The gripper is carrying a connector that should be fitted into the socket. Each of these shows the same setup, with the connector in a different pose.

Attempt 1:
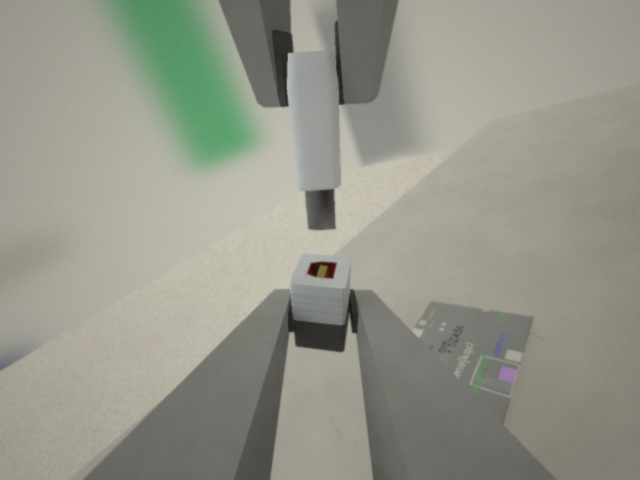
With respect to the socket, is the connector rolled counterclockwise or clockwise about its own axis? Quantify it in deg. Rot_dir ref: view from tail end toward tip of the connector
14.5° counterclockwise

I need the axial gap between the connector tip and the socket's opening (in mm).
14

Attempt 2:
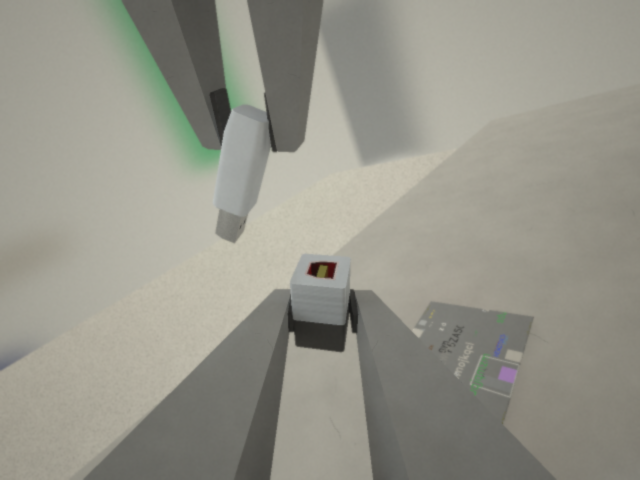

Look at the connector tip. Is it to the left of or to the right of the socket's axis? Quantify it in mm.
27 mm left

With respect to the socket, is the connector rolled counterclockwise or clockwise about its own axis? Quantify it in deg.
1.3° counterclockwise

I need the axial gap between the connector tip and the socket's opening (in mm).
4
